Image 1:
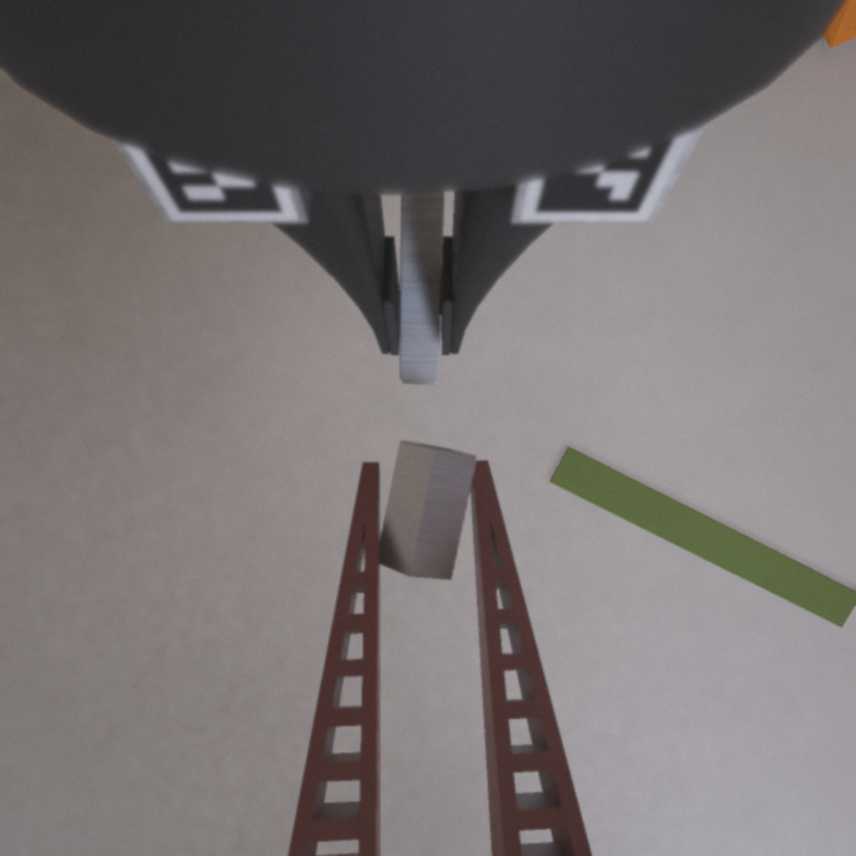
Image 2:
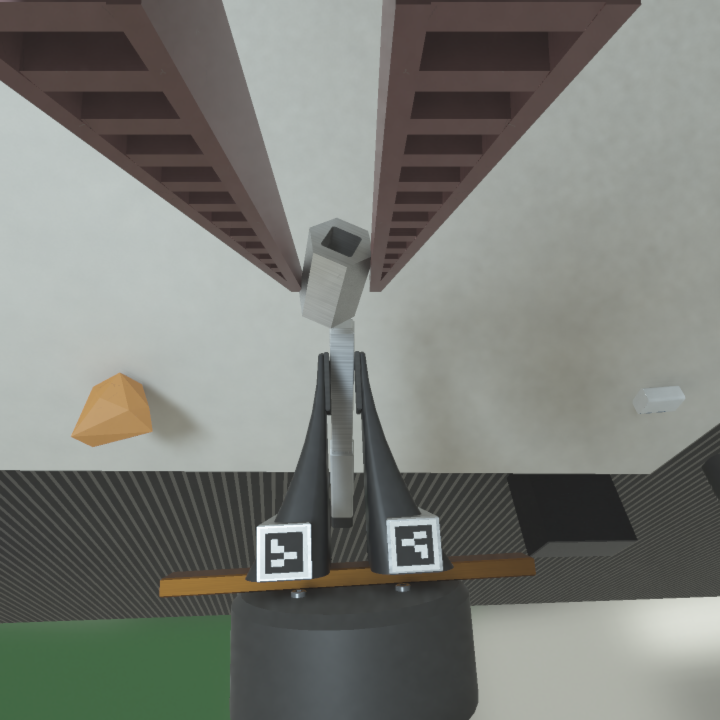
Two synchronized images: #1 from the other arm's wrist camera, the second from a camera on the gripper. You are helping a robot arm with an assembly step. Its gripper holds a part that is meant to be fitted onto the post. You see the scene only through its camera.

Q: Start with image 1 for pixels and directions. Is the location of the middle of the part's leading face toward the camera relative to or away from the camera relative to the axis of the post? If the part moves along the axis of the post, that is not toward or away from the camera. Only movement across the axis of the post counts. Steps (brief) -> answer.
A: Image 1: leading end at [439, 447], post at [418, 381]
Image 2: leading end at [326, 304], post at [342, 323]
Let g be the gap along the axis, d the offset away from image 1's camera, and s the offset to the right in image 1
s ≈ 5.7 mm
In image 1 it looks 15.8 mm out along the axis: 0.97 g - 0.25 d + 0.01 s = 15.8
In image 2 it looks 6.4 mm out along the axis: 0.84 g + 0.54 d - 0.02 s = 6.4
Solving: g = 13.8 mm, d = -9.4 mm
Answer: Toward

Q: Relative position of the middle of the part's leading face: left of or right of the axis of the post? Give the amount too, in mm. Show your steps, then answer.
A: Leading end at [439, 447], post at [418, 381]
Gap along the axis ≈ 13.9 mm
Pushed straight on, it lands at [441, 392]
Its miss has a component of 23.6 px right
Scale that way ≈ 4.16 px/mm
Offset = 23.6 / 4.16 = 5.7 mm
Answer: Right, 5.7 mm

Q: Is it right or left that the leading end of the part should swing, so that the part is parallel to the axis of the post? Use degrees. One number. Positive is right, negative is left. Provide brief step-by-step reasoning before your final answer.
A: Leading end at [439, 447]
20 mm back along its center line: [423, 529]
If it were straight, that would be at [437, 521]
The difference has a component of 13.8 px left
At about 4.04 px/mm, that's 13.8 / 4.04 = 3.4 mm
Its rear end leans asin(3.4 / 20) = 10° that way, so its leading end points right
Answer: -10

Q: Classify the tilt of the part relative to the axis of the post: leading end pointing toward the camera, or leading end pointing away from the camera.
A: Away

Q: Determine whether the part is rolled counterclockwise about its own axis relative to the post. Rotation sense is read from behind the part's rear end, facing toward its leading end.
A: No

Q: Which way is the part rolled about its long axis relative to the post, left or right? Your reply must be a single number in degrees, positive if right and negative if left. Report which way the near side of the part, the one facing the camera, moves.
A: 20
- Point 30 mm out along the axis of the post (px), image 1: [416, 490]
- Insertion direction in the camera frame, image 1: [0.03, -0.94, -0.34]
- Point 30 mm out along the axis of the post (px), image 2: [342, 249]
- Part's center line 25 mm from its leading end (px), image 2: [339, 251]
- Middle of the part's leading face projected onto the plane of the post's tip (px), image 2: [327, 338]

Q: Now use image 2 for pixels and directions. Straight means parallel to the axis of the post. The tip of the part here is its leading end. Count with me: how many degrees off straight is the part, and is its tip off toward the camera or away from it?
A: 19 degrees, away from the camera.

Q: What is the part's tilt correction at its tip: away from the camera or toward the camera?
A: The tip needs 19° toward the camera.
